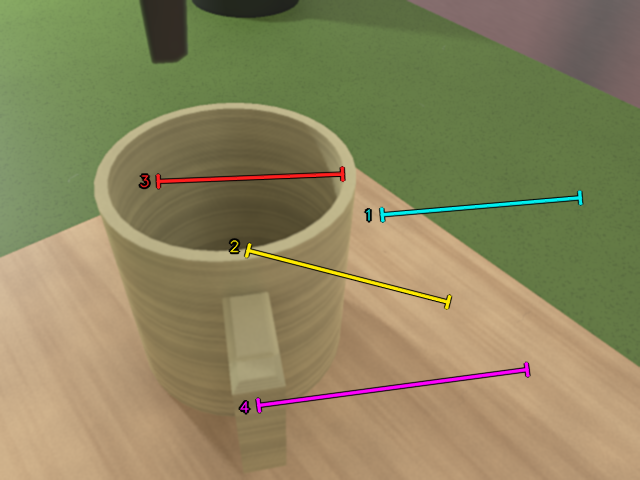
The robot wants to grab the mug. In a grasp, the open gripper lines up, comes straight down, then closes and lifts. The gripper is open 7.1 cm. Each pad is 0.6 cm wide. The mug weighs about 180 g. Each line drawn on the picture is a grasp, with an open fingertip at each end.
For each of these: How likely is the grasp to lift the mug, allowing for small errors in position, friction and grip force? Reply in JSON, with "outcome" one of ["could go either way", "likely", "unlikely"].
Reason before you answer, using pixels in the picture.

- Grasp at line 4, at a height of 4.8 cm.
Open fingertips: (258, 405) and (527, 369)
Way in: a finger hits the mug at (251, 362).
Answer: {"outcome": "unlikely"}
